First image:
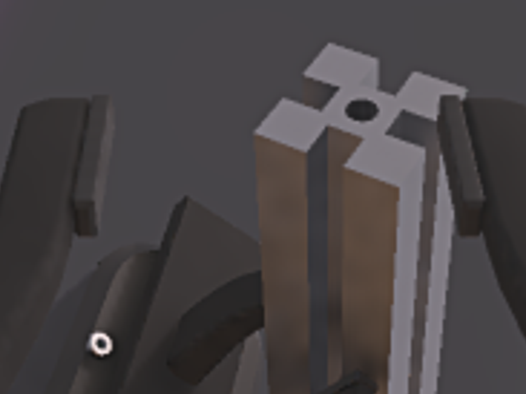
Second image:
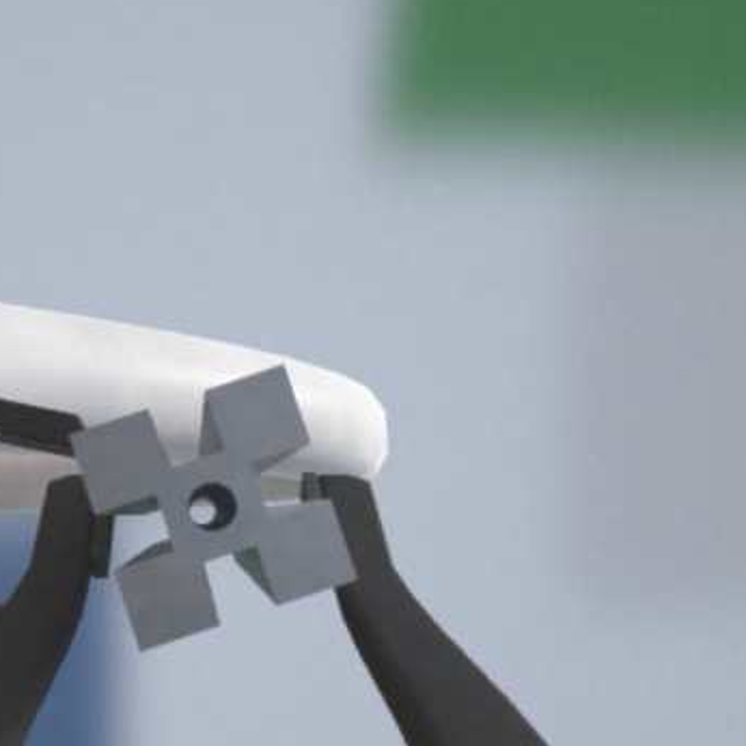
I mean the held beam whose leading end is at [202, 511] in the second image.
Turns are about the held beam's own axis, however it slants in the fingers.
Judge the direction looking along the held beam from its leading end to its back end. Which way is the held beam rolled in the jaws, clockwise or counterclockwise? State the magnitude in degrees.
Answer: 18° clockwise
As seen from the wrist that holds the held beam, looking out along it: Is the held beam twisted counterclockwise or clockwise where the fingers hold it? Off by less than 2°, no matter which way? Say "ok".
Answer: Counterclockwise
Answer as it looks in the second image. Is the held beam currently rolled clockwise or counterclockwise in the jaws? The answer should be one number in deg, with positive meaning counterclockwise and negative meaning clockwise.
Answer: 18
